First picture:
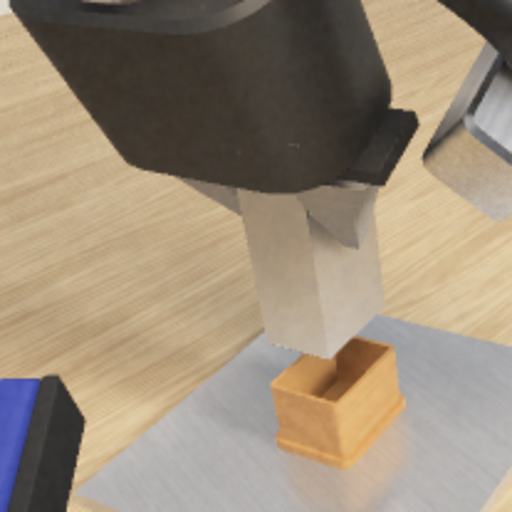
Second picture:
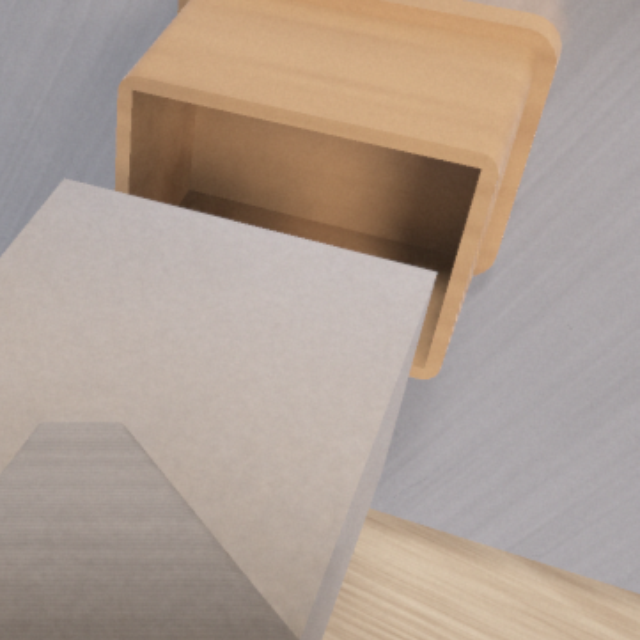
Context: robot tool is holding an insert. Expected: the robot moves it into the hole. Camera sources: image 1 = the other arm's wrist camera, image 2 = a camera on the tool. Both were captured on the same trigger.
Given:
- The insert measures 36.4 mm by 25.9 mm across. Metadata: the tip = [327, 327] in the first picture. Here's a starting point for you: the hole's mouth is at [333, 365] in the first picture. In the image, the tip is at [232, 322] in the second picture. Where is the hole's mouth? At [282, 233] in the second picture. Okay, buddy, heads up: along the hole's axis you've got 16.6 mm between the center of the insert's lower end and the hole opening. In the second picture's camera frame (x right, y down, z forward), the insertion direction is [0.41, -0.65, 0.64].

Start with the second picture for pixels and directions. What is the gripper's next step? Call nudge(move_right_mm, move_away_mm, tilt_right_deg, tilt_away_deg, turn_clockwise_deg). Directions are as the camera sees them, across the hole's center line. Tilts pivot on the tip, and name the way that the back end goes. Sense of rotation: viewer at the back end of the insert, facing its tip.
nudge(0.1, -0.1, 0, 0, 0)
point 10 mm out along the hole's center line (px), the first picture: [330, 342]
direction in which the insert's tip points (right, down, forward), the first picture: [0.08, 0.80, 0.59]
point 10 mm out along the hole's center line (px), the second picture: [254, 284]
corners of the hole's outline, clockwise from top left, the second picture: [132, 89], [481, 168], [424, 368], [124, 285]
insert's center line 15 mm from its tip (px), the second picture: [181, 416]
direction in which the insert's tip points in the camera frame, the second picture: [0.41, -0.65, 0.64]
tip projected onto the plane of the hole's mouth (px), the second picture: [281, 233]
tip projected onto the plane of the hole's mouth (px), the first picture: [333, 365]
